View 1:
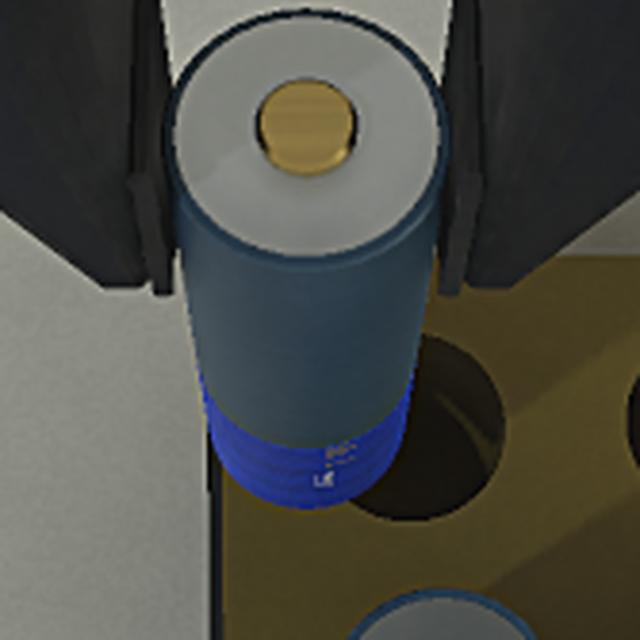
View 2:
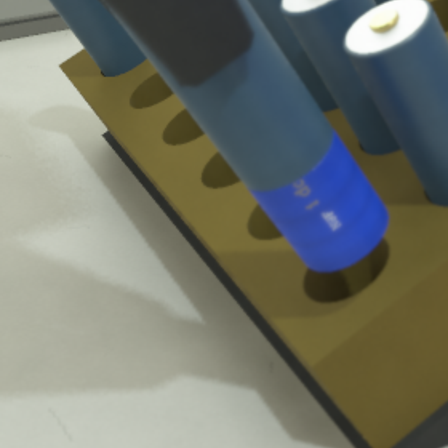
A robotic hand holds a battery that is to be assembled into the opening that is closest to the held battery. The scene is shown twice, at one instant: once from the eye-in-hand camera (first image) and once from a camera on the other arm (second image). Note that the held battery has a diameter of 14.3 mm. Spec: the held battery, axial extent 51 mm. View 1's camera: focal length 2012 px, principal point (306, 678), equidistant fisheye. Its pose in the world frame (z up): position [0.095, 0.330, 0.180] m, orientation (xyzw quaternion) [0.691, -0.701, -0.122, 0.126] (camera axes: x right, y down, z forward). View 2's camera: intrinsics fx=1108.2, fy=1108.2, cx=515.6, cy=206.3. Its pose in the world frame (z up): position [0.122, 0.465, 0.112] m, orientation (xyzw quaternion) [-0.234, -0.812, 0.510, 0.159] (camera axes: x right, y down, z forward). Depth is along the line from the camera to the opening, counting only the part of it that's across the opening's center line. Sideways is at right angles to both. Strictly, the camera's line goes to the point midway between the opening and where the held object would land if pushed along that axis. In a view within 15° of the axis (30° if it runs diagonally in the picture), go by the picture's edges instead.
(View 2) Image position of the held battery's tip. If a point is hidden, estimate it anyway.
(346, 236)

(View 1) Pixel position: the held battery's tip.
(306, 414)

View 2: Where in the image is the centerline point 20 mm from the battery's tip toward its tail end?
(276, 138)

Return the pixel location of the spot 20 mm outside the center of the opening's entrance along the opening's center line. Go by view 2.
(284, 175)

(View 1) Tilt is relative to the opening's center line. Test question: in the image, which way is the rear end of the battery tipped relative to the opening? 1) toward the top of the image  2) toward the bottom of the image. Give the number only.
1

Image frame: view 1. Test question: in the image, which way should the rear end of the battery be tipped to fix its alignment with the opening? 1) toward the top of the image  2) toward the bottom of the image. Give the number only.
2

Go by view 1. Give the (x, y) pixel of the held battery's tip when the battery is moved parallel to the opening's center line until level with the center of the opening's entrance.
(306, 446)

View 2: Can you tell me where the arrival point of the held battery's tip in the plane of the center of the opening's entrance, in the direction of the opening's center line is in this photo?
(376, 282)

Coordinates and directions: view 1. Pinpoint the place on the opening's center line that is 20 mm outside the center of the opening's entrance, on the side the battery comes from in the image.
(423, 356)

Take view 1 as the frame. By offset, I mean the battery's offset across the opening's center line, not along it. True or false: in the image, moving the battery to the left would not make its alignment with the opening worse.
False

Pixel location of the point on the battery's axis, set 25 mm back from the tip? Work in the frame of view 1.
(306, 301)

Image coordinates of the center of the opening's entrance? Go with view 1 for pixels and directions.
(408, 426)

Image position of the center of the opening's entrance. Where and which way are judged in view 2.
(346, 266)

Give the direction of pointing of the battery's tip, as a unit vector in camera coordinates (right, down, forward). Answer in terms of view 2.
[0.39, 0.69, 0.62]

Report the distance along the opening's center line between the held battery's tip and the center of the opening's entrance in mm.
10.1 mm

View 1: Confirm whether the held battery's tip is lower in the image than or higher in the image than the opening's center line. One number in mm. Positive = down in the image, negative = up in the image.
1.6

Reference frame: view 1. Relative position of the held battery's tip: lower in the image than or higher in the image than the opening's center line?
Lower

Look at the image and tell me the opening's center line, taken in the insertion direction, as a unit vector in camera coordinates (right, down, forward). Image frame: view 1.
[0.00, 0.11, 0.99]
